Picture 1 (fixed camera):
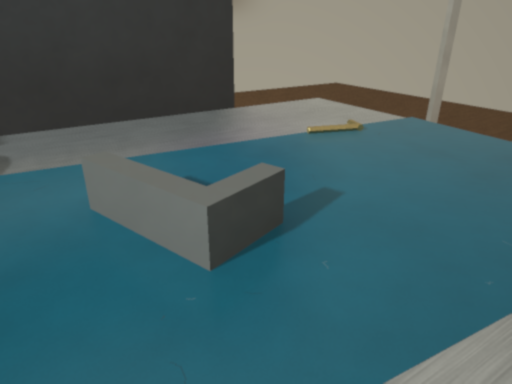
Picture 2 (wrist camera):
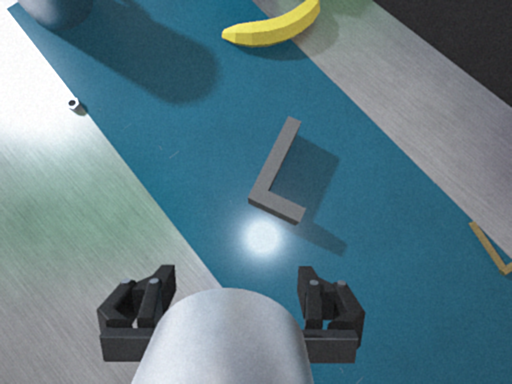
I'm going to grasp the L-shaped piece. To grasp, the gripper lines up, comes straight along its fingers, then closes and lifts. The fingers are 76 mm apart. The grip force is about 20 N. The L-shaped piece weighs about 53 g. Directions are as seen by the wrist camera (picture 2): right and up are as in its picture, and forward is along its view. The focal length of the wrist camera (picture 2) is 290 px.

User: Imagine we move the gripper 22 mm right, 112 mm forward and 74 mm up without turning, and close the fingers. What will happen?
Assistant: It's held firmly, and lifts cleanly.

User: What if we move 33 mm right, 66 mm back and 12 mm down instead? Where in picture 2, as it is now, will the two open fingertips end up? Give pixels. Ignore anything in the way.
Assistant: (213, 358) and (404, 359)

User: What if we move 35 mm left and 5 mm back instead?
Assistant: (115, 279) and (240, 281)

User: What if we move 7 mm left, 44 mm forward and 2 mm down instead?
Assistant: (182, 263) and (280, 264)

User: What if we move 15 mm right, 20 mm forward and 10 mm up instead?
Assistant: (205, 254) and (315, 255)

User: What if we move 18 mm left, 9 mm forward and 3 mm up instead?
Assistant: (152, 269) and (268, 270)

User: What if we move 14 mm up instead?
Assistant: (175, 255) and (297, 256)

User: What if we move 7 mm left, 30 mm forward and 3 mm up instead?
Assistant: (177, 260) and (282, 262)
